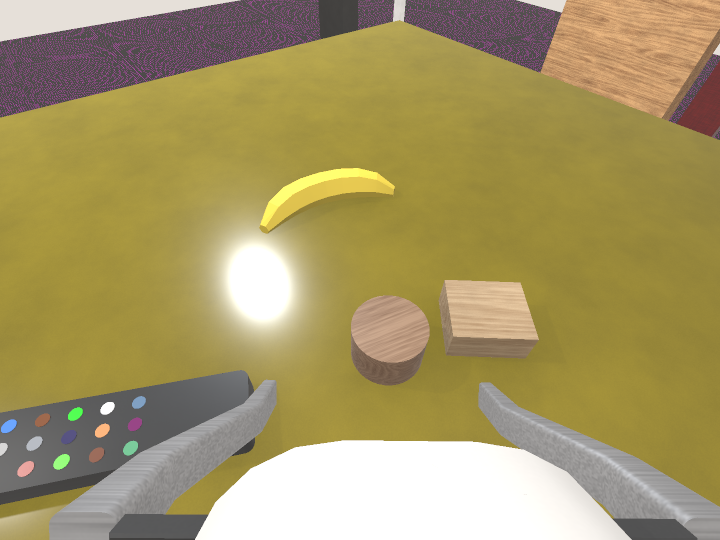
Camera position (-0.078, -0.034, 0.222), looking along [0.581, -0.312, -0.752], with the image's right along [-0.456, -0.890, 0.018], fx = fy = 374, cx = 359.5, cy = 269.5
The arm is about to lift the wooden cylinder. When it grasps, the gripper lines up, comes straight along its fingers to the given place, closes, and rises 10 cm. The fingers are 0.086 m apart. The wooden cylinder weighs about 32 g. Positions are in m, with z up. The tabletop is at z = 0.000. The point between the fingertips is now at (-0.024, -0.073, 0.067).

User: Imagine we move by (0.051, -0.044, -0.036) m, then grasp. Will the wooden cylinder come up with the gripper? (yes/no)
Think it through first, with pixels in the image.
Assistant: Open fingertips: (327, 314) and (467, 316)
Their height above the table: 0.032 m
Way in: clear.
The fingers overlap it by 0.003 m from their tips.
Width at the pads: 0.046 m
Once gripped, the pads press on it about 15° from head-on.
Weight: about 32 g
Center of mass: (388, 339)
The pads can hold that.
Answer: yes

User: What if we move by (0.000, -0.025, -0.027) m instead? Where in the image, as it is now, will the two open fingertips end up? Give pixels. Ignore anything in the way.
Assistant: (332, 393) and (504, 395)

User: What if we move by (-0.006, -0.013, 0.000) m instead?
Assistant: (310, 391) and (511, 394)

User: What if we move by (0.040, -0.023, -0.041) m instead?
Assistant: (303, 345) and (448, 347)

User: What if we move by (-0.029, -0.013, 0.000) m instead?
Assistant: (332, 442) and (552, 444)
